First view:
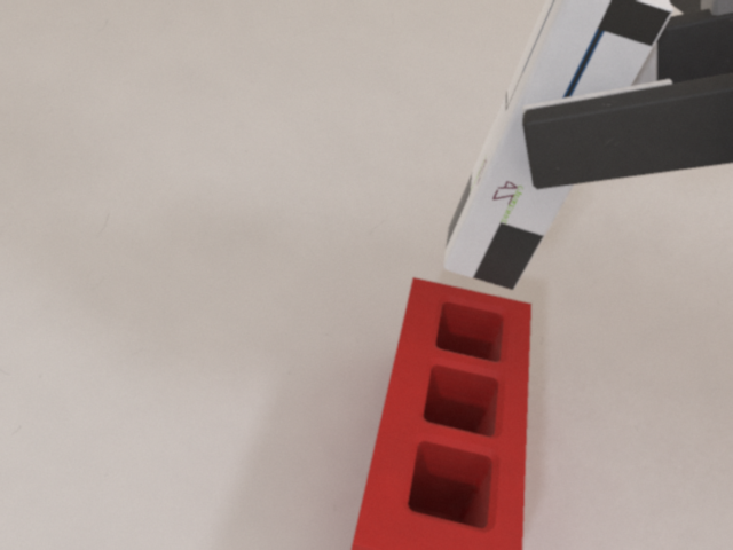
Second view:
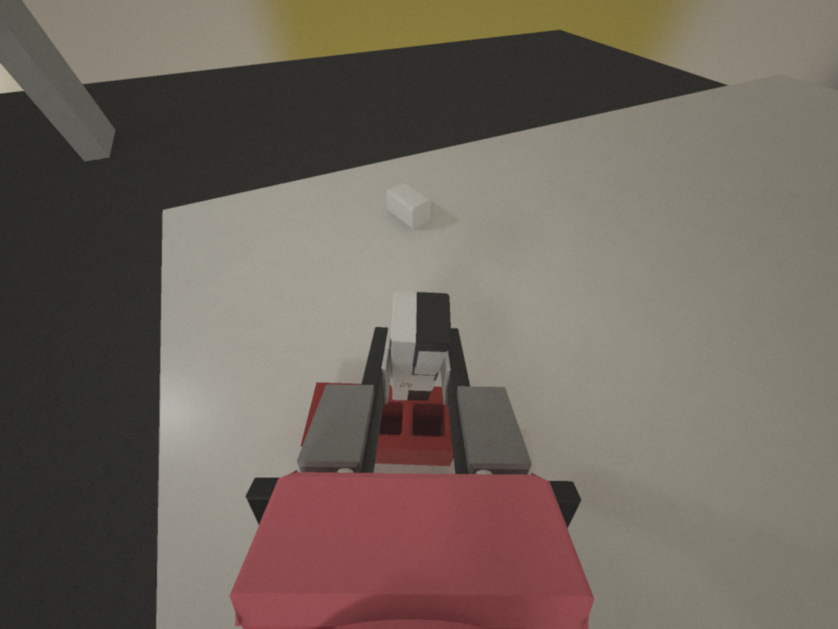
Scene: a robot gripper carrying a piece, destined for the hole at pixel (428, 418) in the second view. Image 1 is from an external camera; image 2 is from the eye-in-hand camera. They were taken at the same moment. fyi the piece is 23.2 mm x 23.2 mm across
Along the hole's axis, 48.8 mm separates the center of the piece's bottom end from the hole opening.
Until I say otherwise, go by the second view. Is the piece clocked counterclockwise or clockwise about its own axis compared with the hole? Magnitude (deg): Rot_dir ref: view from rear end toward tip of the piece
counterclockwise, 1°

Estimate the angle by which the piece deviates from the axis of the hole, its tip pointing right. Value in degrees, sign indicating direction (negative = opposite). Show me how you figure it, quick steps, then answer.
Tip at [410, 382]
50 mm back along its center line: [415, 352]
If it were straight, that would be at [410, 340]
The difference has a component of 6.3 px right
At about 1.97 px/mm, that's 6.3 / 1.97 = 3.2 mm
Its rear end leans asin(3.2 / 50) = 4° that way, so its tip points left
Answer: -4

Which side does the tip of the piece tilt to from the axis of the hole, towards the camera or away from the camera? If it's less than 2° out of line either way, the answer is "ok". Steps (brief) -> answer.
Tip at [410, 382]
50 mm back along its center line: [415, 352]
If it were straight, that would be at [410, 340]
The difference has a component of 10.7 px towards the camera
At about 1.69 px/mm, that's 10.7 / 1.69 = 6.3 mm
Its rear end leans asin(6.3 / 50) = 7° that way, so its tip points away from the camera
Answer: away

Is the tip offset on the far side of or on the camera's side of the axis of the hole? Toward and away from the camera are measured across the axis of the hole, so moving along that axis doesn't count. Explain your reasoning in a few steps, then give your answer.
The second view: tip at [410, 382], hole at [428, 418]
The first view: tip at [480, 256], hole at [471, 327]
Let g be the gap along the axis, d the offset away from the second view's camera, and s the offset to the right in the second view
s ≈ -13.7 mm
In the second view it looks 20.4 mm out along the axis: 0.32 g + 0.94 d + 0.08 s = 20.4
In the first view it looks 22.2 mm out along the axis: 0.67 g - 0.1 d + 0.73 s = 22.2
Solving: g = 49.0 mm, d = 6.2 mm
Answer: far side

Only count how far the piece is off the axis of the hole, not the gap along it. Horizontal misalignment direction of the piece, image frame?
left
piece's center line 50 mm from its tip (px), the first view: [547, 121]
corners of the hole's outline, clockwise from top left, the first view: [443, 297], [505, 311], [501, 360], [435, 344]
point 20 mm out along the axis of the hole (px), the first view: [483, 292]
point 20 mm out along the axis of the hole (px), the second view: [429, 409]
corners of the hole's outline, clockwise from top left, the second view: [412, 402], [444, 403], [445, 436], [411, 434]
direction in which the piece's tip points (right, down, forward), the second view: [-0.07, 0.48, 0.87]
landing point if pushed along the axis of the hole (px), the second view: [411, 409]
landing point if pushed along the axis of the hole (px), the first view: [450, 350]

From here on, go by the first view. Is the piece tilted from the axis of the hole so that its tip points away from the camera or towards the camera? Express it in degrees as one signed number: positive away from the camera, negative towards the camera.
-5

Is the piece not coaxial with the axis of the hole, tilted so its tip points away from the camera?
no

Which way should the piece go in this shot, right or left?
It should go right.
